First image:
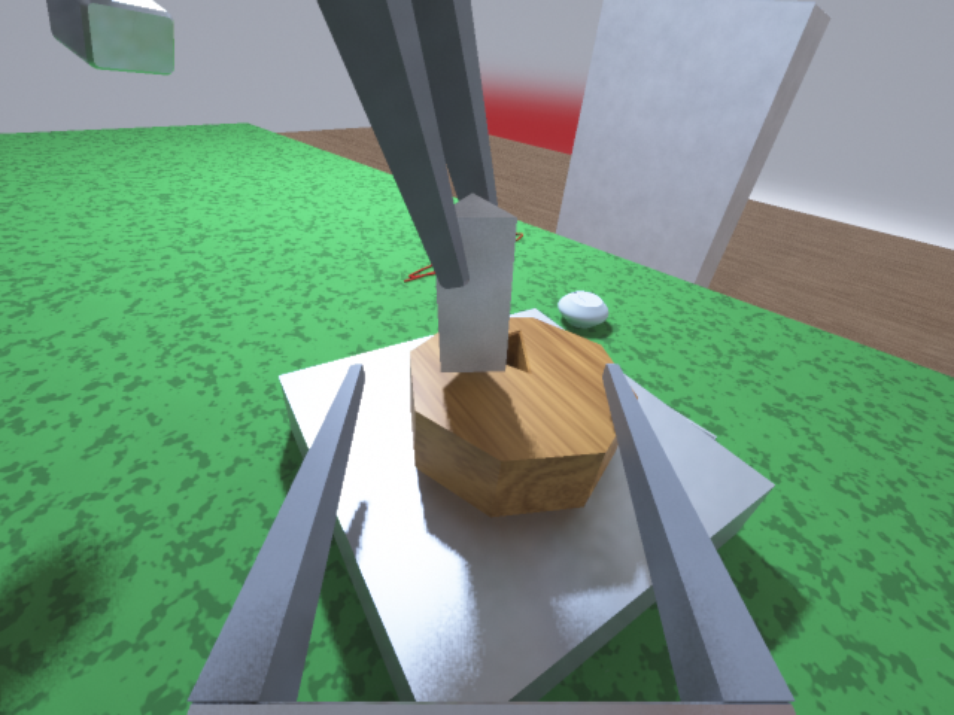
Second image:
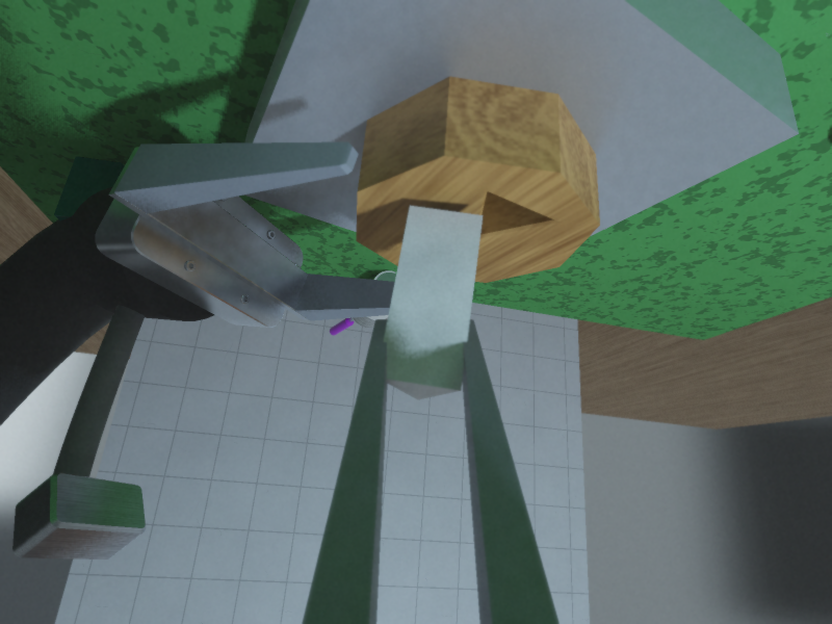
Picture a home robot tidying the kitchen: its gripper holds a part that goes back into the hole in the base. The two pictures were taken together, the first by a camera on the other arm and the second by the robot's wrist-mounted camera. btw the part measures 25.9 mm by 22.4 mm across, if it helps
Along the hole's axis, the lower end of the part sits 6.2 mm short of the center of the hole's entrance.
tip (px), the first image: (472, 360)
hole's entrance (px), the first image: (504, 349)
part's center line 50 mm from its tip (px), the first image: (473, 246)
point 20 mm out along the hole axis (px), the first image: (510, 311)
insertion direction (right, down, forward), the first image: [-0.09, 0.80, 0.59]
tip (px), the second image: (444, 222)
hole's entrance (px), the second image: (505, 218)
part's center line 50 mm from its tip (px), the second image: (424, 351)
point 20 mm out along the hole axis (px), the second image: (505, 266)
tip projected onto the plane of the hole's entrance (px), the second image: (445, 207)
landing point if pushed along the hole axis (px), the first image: (471, 371)
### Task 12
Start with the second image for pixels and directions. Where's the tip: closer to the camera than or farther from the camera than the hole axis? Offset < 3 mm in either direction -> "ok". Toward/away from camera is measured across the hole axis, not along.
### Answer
closer
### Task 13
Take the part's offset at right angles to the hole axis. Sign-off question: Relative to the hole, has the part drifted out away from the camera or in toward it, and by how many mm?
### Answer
In toward the camera, 7 mm
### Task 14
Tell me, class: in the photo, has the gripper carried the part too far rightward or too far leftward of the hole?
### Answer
It has carried it too far leftward.
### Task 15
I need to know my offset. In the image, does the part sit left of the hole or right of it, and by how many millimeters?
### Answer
Left of it, 22 mm
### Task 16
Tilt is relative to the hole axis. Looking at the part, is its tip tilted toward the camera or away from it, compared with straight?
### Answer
away
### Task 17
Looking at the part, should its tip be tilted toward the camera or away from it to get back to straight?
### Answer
toward
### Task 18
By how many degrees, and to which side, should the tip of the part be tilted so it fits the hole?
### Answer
4° to the left
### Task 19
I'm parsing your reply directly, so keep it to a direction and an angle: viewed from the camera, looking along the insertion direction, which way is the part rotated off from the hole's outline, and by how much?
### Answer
counterclockwise 30°
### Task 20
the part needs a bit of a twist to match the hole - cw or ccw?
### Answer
cw
